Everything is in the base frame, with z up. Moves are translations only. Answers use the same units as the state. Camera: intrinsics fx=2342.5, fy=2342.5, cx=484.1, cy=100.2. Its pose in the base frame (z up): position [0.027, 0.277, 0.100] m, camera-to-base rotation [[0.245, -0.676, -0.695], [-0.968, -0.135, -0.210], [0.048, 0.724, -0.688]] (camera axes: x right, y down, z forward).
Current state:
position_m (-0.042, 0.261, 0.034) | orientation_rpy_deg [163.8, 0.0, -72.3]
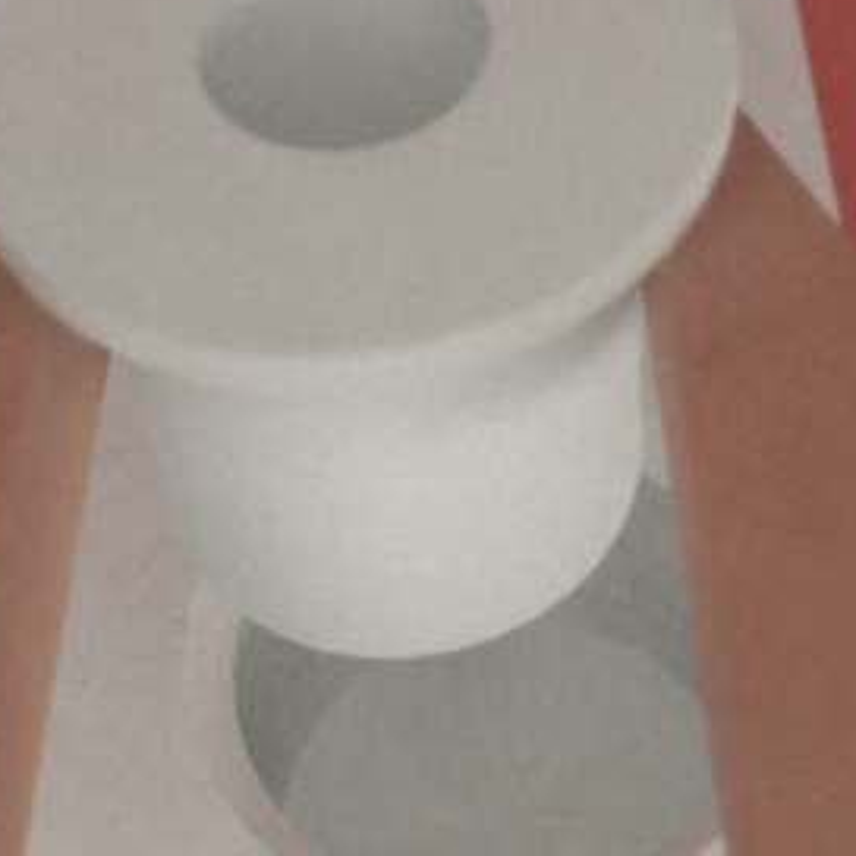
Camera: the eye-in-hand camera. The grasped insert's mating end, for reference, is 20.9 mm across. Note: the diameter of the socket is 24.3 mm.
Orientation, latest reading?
[163.8, 0.0, -72.3]

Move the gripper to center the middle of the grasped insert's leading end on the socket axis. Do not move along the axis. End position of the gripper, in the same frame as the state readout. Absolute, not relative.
(-0.041, 0.258, 0.037)

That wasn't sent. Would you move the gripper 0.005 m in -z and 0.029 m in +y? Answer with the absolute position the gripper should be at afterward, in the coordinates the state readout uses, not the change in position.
(-0.042, 0.290, 0.029)
